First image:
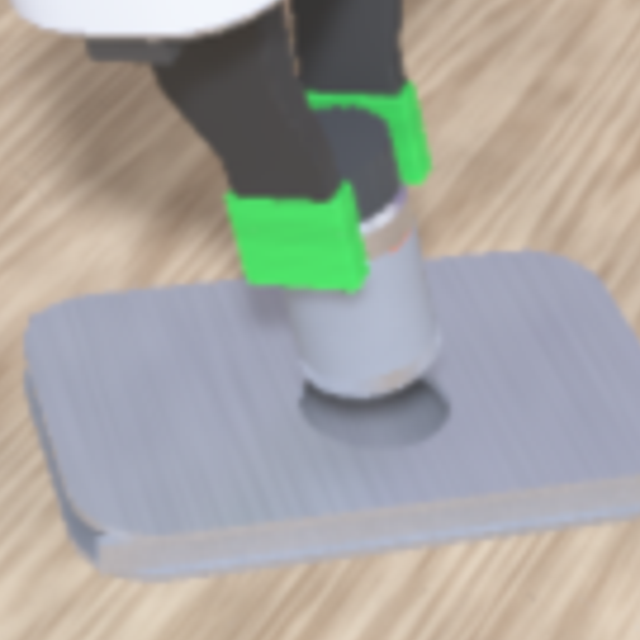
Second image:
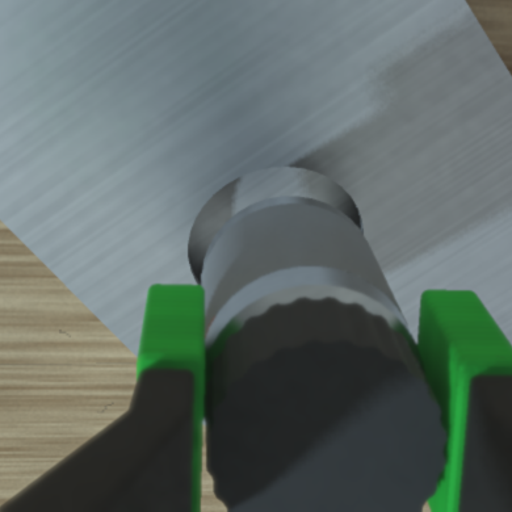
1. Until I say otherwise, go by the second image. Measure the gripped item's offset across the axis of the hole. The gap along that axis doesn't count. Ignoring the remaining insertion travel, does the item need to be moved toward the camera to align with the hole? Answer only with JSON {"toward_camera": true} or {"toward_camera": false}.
{"toward_camera": false}
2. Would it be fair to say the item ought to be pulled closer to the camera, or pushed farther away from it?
pushed
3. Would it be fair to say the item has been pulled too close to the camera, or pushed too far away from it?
pulled
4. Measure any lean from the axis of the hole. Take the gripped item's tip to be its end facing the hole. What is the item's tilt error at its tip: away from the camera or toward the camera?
The tip is off by 14.3° away from the camera.
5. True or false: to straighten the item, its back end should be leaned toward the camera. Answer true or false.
false
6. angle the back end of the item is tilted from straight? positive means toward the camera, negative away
+14.3°
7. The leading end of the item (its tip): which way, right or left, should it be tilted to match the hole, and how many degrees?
Left, 2.1°
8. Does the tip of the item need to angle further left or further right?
Further left
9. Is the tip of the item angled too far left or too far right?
Too far right
